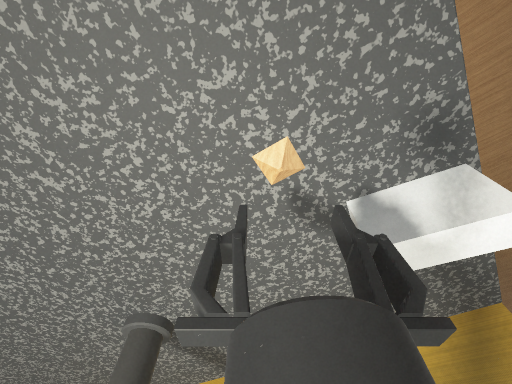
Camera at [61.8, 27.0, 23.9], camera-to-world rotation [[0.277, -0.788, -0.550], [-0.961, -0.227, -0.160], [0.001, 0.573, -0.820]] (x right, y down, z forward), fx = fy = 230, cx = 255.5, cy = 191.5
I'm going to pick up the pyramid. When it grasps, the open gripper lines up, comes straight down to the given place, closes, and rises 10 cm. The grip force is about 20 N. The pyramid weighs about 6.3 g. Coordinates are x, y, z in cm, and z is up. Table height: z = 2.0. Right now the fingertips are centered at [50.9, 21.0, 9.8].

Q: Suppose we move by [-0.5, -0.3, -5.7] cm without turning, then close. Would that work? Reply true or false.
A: false

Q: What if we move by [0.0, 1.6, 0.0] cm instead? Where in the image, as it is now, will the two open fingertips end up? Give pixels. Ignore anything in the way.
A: [227, 210] and [313, 210]

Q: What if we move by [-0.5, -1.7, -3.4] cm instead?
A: [264, 199] and [336, 199]

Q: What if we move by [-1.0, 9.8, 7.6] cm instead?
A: [42, 289] and [182, 289]

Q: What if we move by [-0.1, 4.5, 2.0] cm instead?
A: [183, 220] and [281, 220]
